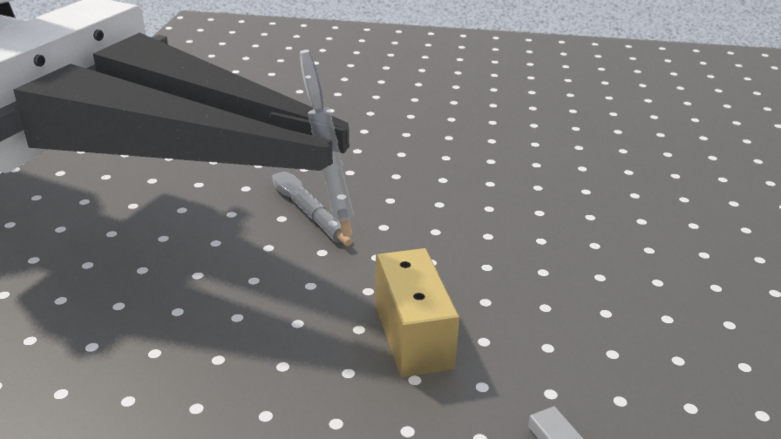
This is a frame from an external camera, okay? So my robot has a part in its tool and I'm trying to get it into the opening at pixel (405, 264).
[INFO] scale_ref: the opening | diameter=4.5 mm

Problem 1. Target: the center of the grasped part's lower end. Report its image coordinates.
(347, 234)

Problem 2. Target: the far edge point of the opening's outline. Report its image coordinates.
(405, 261)

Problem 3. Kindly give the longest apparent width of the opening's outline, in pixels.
11 px

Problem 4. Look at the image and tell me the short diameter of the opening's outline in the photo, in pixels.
6 px

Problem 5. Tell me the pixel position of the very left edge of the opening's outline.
(399, 264)

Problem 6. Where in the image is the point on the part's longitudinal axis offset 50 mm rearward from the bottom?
(319, 114)

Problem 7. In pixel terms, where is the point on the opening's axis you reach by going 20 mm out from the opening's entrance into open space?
(406, 223)

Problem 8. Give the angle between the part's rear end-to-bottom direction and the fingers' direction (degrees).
74°

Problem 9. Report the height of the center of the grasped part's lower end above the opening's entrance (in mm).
10.6 mm

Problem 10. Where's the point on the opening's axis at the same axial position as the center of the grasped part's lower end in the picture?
(406, 243)

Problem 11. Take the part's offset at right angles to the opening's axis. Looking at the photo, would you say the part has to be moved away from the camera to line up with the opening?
No

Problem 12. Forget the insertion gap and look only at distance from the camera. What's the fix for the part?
Move it toward the camera.

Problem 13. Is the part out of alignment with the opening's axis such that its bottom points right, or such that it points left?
right

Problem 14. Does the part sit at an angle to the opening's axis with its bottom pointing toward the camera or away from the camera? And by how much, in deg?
toward, 12°
